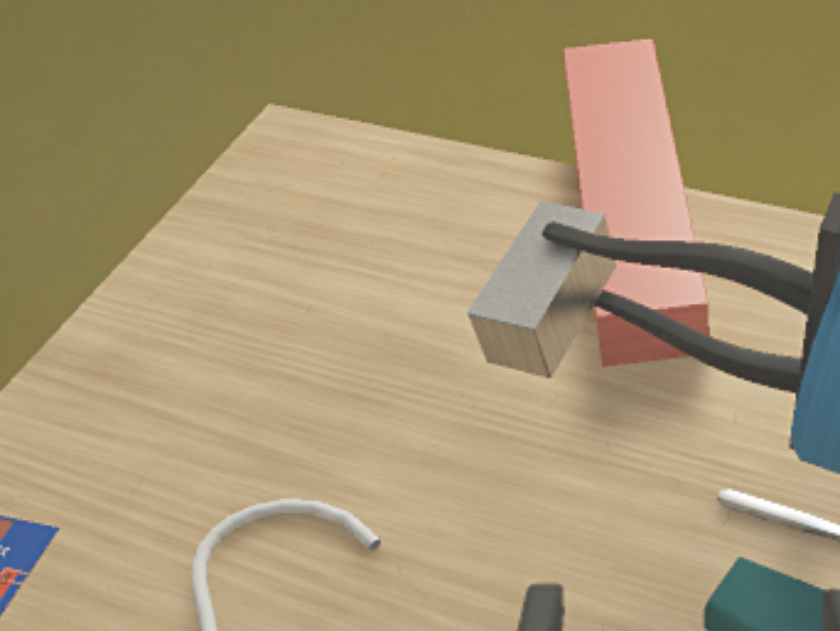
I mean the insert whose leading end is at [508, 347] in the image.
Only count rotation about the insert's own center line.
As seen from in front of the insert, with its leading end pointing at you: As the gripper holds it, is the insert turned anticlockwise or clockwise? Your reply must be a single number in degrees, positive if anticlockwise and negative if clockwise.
8
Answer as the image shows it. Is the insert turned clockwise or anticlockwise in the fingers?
Anticlockwise
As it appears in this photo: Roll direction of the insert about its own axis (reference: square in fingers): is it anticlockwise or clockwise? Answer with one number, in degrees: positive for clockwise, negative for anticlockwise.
-8
